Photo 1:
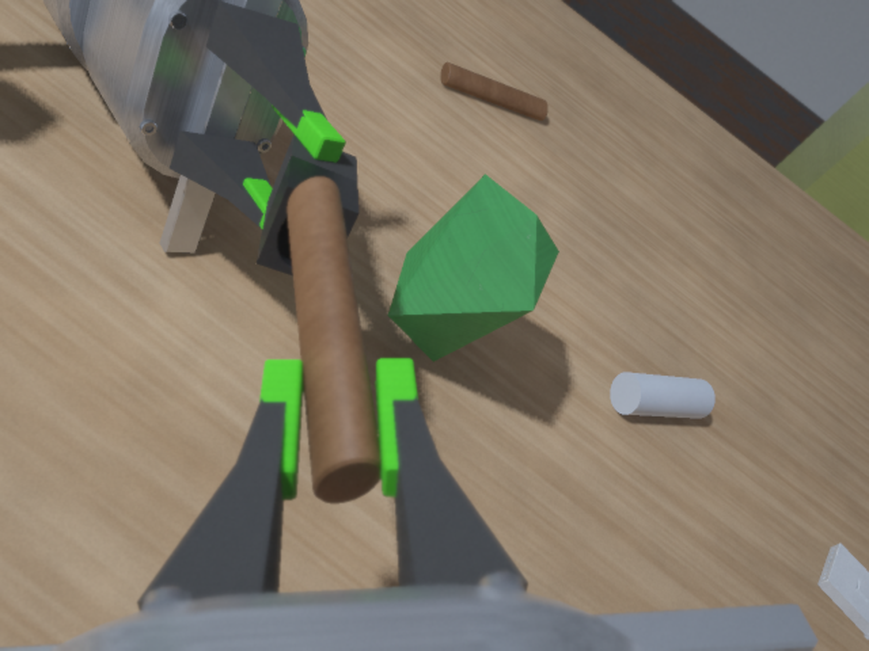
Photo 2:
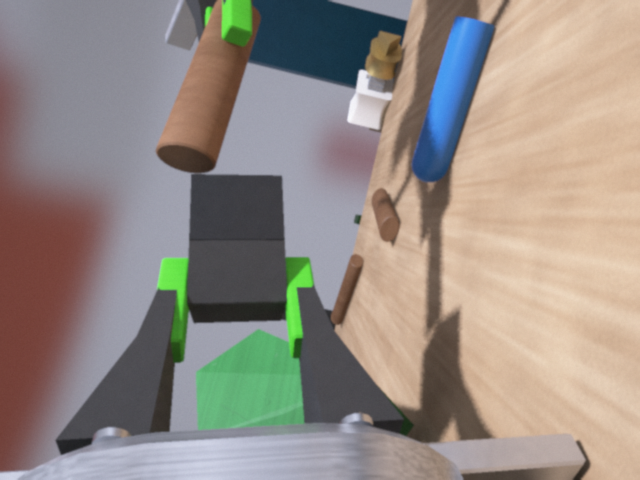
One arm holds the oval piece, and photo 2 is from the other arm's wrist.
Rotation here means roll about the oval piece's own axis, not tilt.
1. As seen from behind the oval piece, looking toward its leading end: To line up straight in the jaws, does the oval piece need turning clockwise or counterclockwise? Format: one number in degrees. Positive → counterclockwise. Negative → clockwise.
19
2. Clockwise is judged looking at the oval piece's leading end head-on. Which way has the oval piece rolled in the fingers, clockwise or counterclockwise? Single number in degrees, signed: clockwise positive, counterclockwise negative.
-19
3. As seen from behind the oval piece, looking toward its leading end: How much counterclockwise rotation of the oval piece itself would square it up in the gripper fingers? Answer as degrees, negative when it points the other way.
19
